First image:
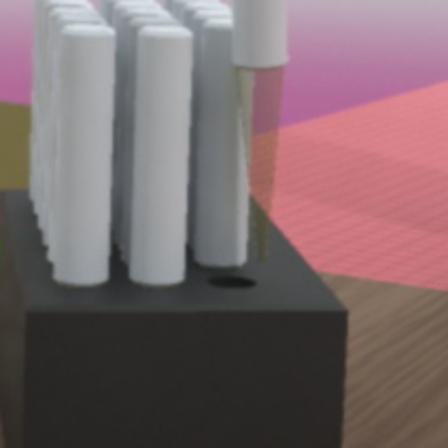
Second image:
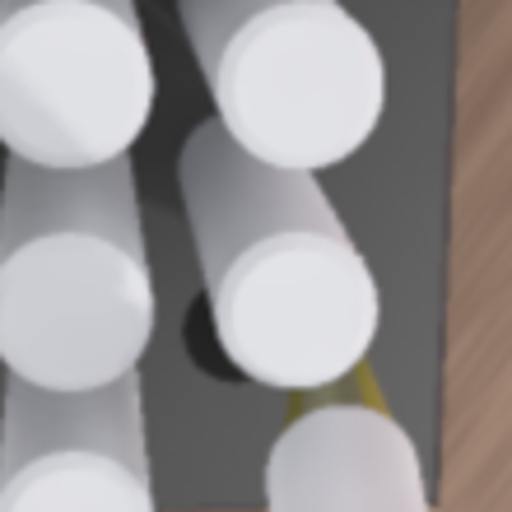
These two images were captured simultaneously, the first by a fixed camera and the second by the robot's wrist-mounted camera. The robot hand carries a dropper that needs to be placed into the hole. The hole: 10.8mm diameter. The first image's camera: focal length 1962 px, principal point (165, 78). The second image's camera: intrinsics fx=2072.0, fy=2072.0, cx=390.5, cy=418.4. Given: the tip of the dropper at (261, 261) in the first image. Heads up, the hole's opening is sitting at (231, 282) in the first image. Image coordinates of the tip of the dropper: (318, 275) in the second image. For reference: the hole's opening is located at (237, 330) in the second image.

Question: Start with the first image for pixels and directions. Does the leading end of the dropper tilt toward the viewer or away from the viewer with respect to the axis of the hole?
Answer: away
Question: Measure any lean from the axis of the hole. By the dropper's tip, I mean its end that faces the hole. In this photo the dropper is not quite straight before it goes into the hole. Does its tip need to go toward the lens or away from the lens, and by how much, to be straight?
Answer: Toward the lens, 7°
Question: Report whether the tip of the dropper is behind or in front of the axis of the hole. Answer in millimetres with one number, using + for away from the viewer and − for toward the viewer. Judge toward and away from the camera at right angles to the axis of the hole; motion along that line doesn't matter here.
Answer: 8
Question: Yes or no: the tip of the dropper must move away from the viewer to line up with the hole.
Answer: no
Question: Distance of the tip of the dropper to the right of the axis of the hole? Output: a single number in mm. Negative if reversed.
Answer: 6
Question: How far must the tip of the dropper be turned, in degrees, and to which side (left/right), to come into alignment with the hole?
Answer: 3 degrees, left
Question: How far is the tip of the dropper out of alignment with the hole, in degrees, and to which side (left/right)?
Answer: 3 degrees, right
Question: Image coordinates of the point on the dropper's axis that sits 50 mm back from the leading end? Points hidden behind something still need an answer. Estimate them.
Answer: (259, 36)
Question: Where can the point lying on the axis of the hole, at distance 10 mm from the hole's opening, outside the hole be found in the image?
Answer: (233, 236)
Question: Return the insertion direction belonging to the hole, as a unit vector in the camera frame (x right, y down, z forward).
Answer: [-0.03, 0.99, 0.14]
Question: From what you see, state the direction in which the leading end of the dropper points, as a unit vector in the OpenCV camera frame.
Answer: [0.02, 0.97, 0.26]
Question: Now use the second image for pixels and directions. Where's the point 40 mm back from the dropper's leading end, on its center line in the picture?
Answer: (339, 449)
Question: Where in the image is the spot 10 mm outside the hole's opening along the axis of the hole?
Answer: (245, 359)
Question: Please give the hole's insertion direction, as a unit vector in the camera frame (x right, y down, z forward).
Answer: [-0.15, -0.31, 0.94]
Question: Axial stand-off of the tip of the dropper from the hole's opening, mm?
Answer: 3 mm
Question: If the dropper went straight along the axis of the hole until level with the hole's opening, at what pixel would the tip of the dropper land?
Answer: (314, 267)
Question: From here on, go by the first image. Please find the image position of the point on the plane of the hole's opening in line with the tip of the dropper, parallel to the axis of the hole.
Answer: (261, 275)
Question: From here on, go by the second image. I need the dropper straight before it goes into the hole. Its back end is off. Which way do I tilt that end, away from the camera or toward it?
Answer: Toward the camera.
